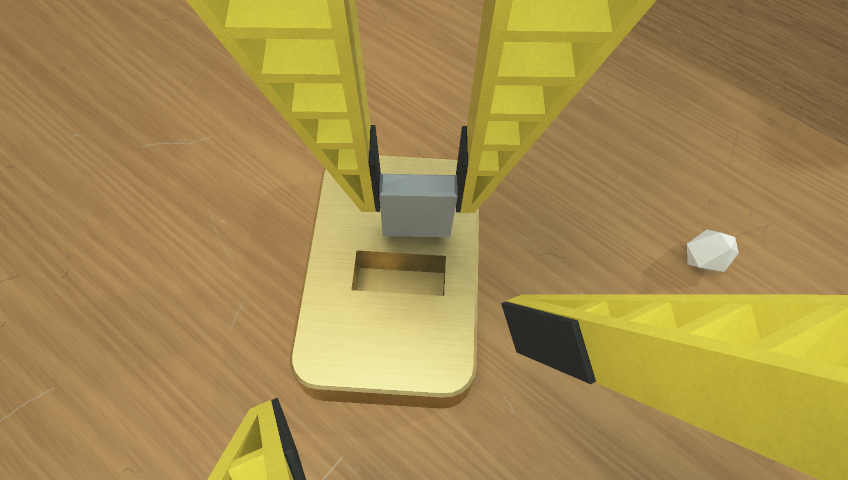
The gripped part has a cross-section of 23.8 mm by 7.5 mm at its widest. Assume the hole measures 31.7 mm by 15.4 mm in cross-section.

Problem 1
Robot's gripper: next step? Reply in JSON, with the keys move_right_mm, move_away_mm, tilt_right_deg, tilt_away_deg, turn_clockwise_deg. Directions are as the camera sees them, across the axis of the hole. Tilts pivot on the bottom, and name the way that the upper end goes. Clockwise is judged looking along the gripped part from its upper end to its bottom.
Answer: {"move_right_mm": -6.1, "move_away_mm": -16.5, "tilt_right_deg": -1, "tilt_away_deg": 6, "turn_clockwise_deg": 3}

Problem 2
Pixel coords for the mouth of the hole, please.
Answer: (399, 272)

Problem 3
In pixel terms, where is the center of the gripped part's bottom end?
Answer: (416, 228)

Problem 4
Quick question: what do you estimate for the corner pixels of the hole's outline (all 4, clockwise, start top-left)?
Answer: (356, 250), (446, 255), (444, 296), (351, 290)

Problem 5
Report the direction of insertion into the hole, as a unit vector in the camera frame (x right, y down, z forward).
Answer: [-0.02, 0.49, 0.87]

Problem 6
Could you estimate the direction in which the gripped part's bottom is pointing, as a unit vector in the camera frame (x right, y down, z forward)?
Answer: [-0.03, 0.40, 0.92]

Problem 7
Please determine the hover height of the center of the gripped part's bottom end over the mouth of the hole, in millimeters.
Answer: 2.2 mm

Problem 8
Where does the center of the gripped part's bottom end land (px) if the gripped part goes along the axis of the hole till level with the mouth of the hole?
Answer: (416, 231)

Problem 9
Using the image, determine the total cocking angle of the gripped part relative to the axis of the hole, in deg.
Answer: 6°
